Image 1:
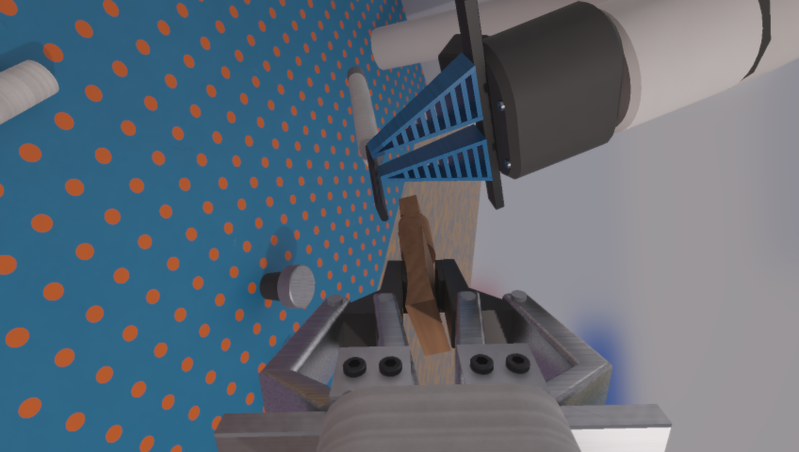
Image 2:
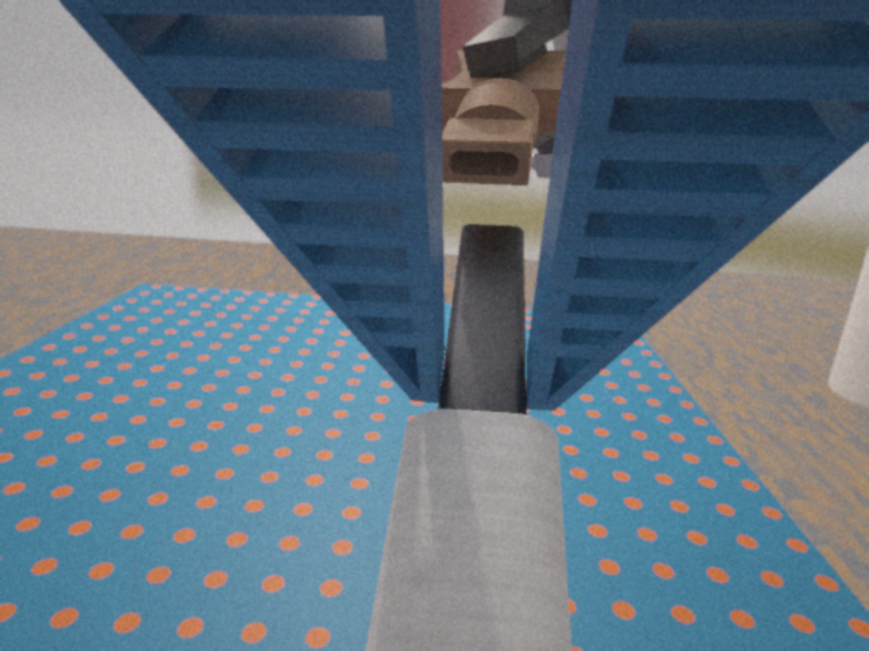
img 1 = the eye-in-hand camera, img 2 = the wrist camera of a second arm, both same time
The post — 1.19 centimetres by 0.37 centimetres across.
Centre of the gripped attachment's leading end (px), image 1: (411, 210)
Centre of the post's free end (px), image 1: (382, 212)
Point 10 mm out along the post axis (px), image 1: (384, 227)
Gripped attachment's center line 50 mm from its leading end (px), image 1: (424, 297)
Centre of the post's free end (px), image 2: (492, 233)
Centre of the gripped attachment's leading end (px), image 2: (483, 163)
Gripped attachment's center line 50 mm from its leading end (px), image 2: (507, 84)
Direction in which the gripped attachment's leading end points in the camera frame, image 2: [-0.18, 0.61, -0.77]
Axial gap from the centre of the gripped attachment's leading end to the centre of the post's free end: 2.3 mm
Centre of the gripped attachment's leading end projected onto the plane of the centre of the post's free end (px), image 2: (483, 169)
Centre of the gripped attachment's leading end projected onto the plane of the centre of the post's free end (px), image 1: (410, 207)
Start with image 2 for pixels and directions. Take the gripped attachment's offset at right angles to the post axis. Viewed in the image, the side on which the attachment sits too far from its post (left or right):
Left
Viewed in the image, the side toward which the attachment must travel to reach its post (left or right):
Right
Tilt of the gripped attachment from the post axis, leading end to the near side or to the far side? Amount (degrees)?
Near side, 4 degrees
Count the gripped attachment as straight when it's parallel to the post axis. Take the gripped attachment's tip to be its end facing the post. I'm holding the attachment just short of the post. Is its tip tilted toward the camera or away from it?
Toward the camera.
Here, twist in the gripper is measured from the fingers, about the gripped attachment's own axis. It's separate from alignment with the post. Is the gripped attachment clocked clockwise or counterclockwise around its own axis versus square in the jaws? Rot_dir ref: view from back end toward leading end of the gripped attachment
Counterclockwise
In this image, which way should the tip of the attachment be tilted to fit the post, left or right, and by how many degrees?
Right, 5 degrees
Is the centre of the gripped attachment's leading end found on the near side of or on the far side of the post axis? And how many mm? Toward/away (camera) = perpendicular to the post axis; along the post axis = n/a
Near side, 12.8 mm
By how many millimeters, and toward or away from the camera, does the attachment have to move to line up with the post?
12.8 mm away from the camera.
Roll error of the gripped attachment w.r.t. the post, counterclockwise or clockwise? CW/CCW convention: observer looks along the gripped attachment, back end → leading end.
Clockwise
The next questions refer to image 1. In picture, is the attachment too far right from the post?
Yes
